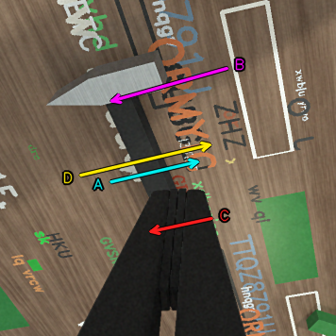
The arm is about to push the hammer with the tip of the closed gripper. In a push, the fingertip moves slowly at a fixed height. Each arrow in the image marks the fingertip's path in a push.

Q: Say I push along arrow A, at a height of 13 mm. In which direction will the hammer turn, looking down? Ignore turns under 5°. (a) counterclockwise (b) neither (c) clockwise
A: a
